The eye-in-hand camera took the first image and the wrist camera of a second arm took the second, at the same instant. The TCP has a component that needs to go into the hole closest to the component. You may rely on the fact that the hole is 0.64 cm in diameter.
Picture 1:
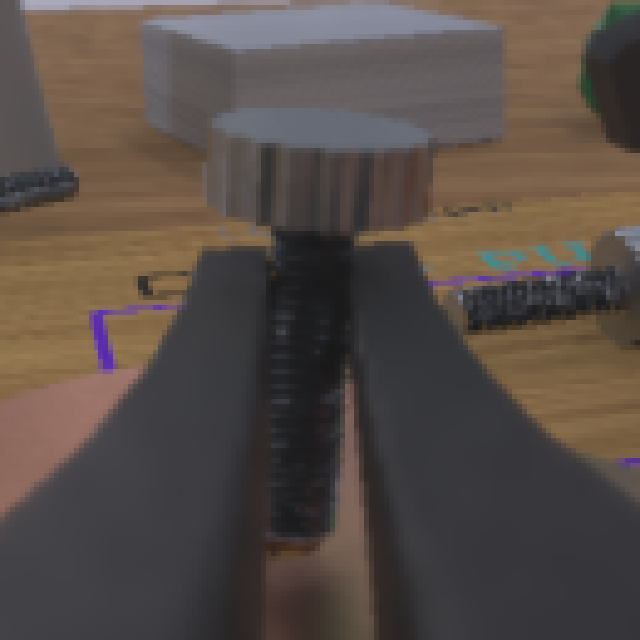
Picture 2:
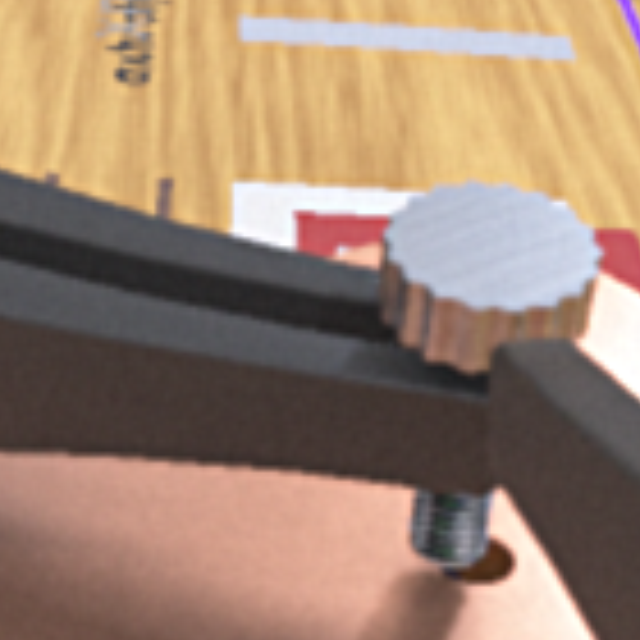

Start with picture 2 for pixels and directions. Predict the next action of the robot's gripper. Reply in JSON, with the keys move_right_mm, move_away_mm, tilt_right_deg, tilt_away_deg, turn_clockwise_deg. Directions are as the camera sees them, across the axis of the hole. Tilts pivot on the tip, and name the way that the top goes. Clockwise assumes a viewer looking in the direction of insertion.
{"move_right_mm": 2.3, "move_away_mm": 1.2, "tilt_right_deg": 0, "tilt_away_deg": 6, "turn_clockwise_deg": 0}
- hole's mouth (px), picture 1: (276, 541)
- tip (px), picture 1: (292, 526)
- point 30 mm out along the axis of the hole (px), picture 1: (259, 108)
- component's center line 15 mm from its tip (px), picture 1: (308, 310)
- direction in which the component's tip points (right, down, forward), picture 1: [-0.07, 0.98, 0.21]
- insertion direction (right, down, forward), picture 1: [0.03, 0.98, 0.21]
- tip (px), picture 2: (446, 541)
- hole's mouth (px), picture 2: (475, 558)
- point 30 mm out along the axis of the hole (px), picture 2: (533, 207)
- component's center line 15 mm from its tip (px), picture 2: (471, 385)
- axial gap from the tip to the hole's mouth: 2 mm
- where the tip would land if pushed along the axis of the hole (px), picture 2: (442, 563)
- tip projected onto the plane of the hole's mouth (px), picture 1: (294, 555)
